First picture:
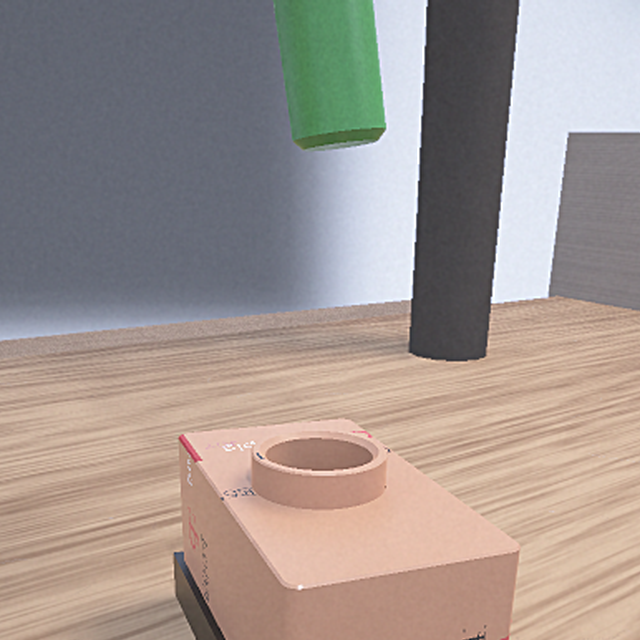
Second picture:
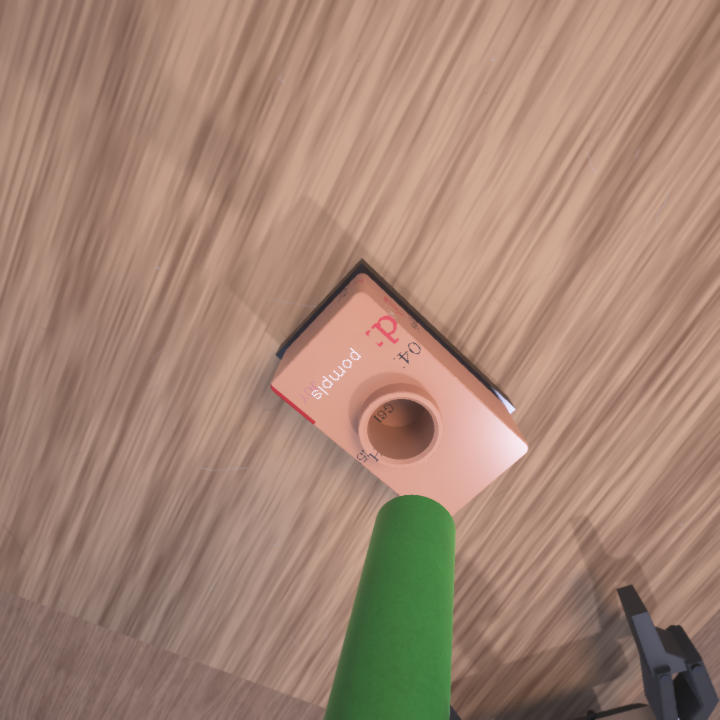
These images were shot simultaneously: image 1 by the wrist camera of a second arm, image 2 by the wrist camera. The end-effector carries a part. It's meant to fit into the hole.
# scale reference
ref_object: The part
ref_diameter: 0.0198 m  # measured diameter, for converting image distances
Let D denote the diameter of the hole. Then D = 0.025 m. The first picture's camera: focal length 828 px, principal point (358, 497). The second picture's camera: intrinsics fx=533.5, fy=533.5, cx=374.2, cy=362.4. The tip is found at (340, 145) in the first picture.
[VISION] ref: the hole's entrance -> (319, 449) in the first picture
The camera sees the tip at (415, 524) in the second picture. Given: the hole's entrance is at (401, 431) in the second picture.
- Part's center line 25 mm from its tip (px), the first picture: (324, 11)
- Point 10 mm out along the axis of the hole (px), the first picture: (320, 407)
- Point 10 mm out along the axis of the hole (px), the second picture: (402, 444)
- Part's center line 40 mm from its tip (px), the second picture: (395, 663)
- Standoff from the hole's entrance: 65.0 mm
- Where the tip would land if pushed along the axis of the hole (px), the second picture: (400, 412)
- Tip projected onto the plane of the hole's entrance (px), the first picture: (332, 440)
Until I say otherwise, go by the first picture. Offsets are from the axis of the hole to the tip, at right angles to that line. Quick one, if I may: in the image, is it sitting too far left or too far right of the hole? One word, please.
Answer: right
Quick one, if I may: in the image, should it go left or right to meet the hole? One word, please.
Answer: left
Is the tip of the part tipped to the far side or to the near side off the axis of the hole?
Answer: Near side
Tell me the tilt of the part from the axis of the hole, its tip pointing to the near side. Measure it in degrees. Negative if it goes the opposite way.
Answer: +3.7
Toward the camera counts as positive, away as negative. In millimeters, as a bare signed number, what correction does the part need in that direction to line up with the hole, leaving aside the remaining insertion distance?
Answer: 7.1
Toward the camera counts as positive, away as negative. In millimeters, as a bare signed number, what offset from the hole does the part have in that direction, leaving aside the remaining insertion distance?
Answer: -7.1
